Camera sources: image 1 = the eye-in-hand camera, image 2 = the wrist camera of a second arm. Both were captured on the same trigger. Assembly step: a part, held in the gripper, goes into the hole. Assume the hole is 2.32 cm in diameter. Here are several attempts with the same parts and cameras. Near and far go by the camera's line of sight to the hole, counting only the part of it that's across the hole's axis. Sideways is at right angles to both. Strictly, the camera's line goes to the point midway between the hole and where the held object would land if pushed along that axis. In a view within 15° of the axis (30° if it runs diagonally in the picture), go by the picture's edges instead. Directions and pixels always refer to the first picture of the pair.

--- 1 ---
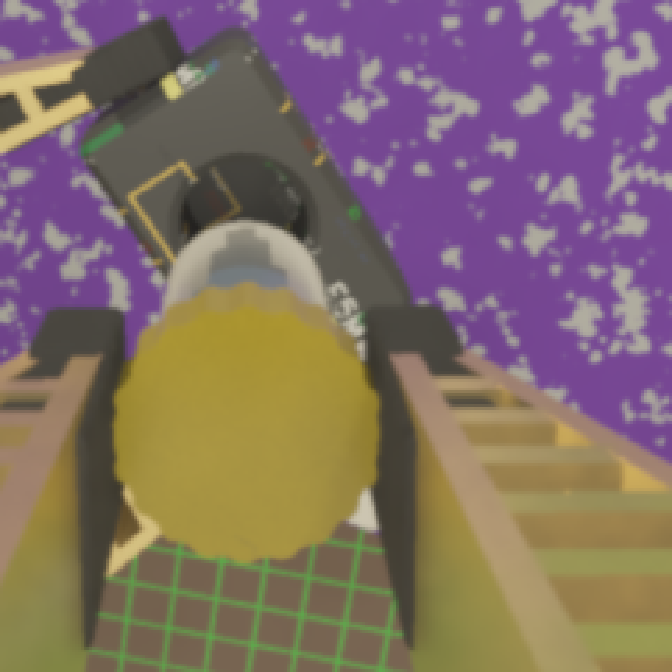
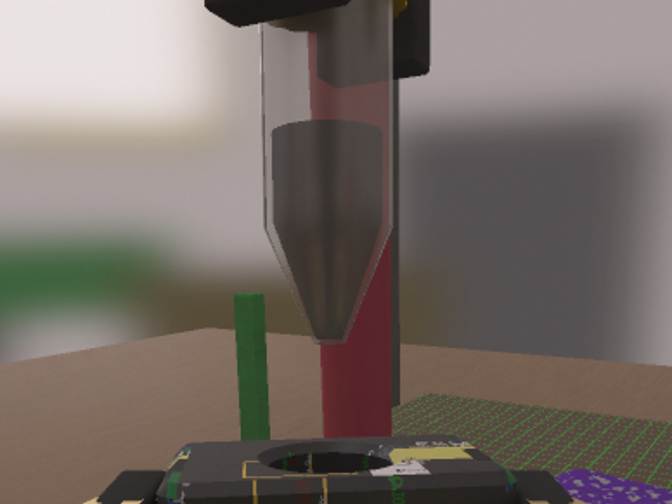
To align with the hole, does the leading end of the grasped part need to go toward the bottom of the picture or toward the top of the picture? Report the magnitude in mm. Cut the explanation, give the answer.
0.0 mm
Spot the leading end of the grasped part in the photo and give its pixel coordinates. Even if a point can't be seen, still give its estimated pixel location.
(244, 259)
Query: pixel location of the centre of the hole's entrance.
(243, 226)

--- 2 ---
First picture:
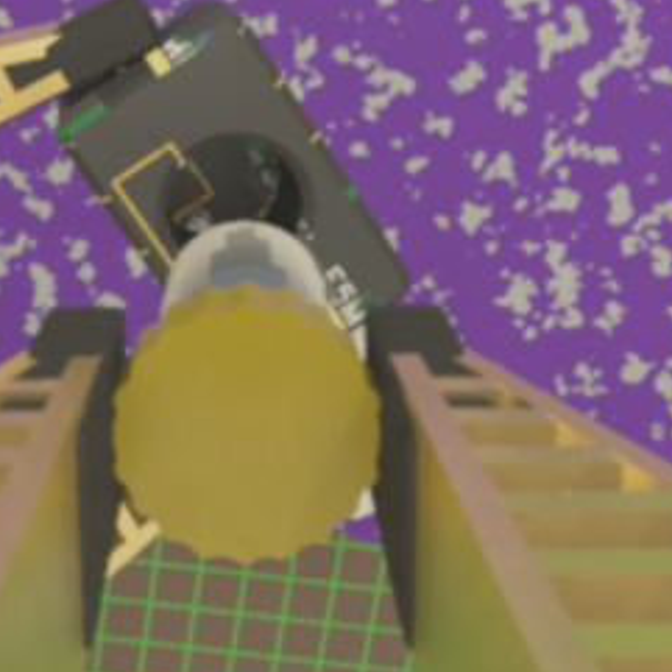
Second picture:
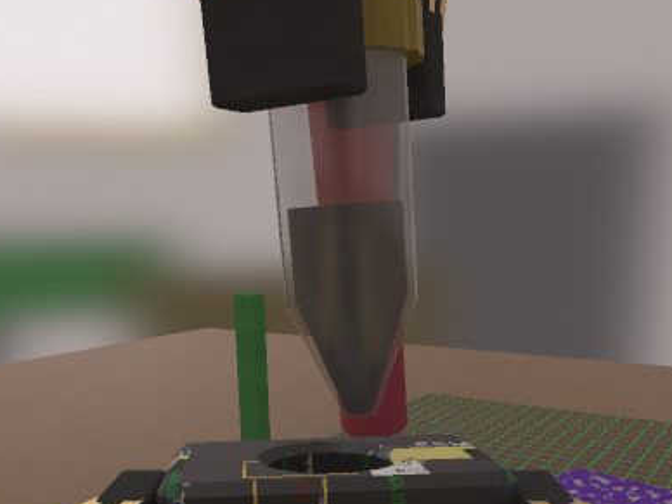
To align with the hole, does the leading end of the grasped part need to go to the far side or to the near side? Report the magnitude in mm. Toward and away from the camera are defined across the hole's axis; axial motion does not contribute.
near side, 5.3 mm
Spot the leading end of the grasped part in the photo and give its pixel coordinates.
(244, 259)
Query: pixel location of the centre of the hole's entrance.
(236, 211)

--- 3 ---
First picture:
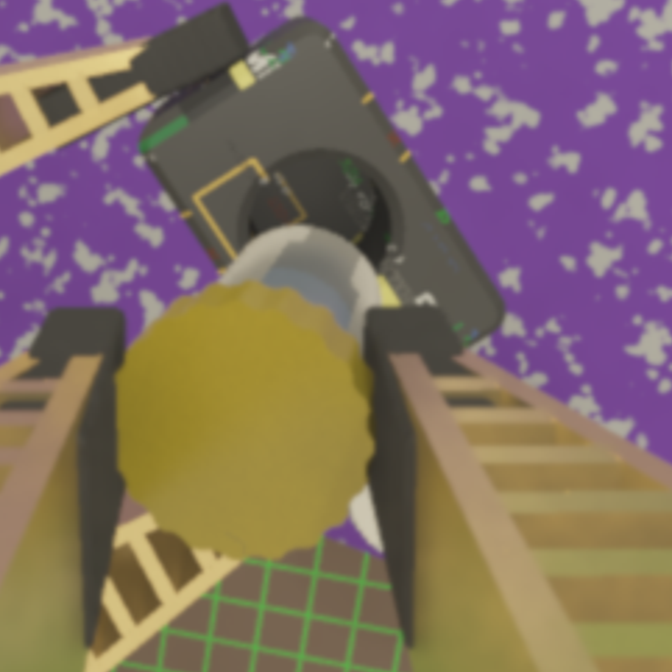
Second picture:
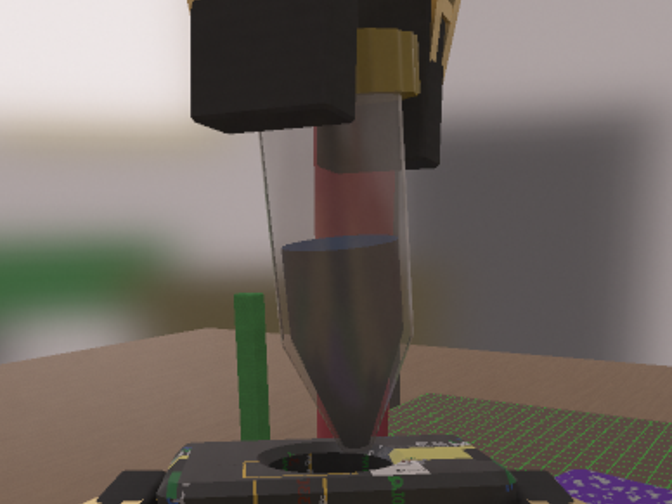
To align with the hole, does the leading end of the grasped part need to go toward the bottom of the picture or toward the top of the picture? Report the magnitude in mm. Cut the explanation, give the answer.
up, 5.3 mm
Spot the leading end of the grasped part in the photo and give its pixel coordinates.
(321, 266)
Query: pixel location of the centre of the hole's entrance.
(320, 231)

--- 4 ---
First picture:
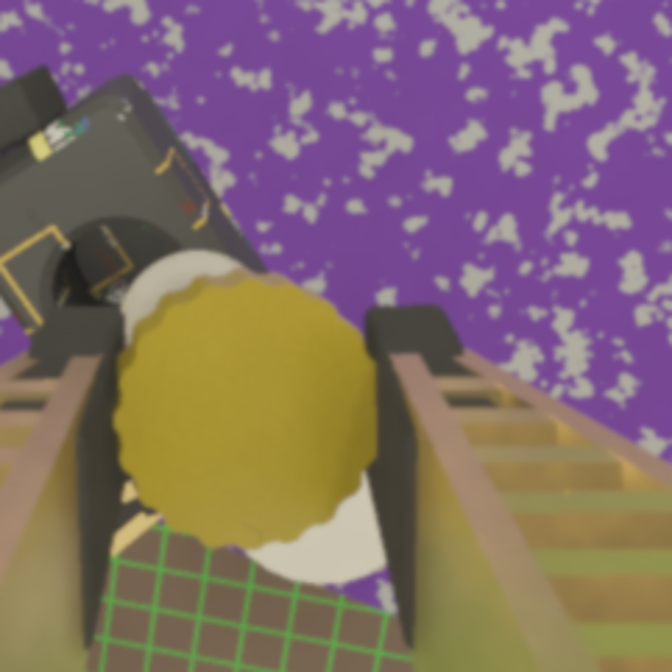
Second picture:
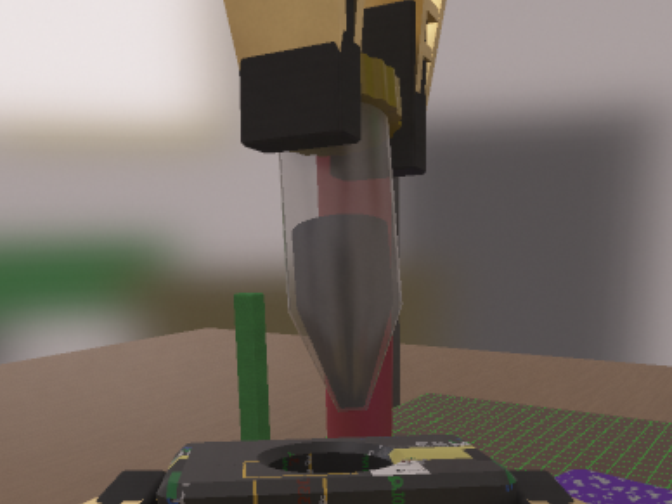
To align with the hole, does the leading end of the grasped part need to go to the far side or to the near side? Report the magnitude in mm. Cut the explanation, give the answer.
far side, 3.0 mm
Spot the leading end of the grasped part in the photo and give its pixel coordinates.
(180, 305)
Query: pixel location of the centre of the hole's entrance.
(119, 294)

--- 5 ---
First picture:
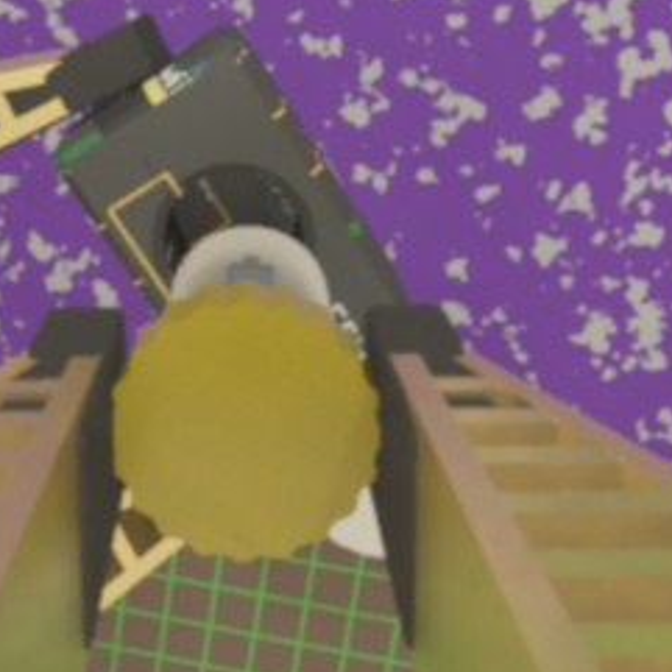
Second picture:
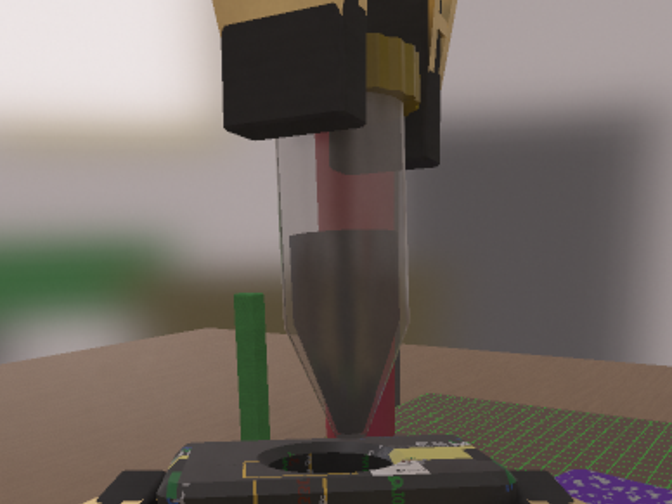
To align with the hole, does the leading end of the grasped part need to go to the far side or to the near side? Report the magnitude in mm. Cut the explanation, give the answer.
near side, 2.9 mm
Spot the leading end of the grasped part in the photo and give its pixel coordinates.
(250, 266)
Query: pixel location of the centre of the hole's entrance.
(233, 243)

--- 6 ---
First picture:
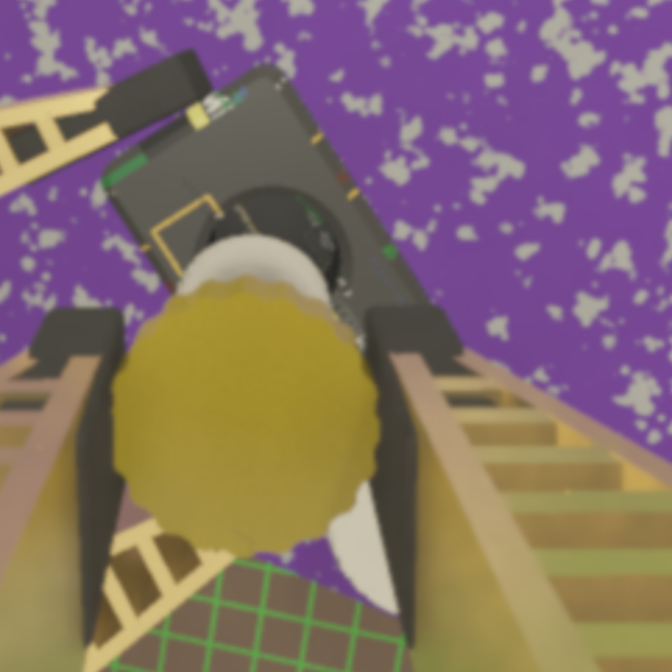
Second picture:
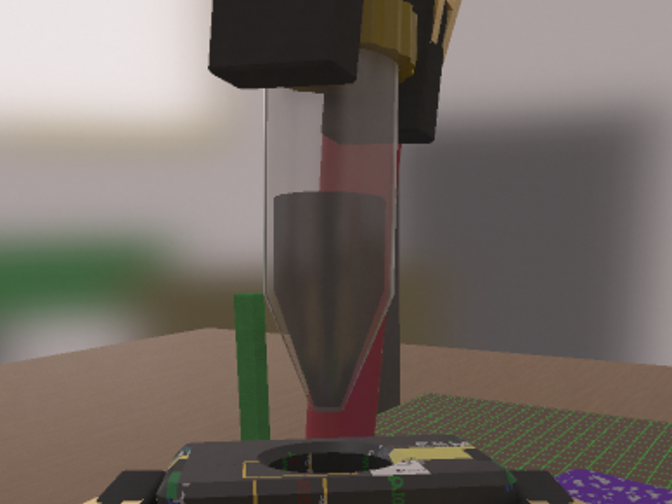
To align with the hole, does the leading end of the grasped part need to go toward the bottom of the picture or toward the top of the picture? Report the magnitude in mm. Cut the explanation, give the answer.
up, 0.9 mm
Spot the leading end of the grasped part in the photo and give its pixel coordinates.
(254, 281)
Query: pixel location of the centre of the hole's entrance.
(272, 264)
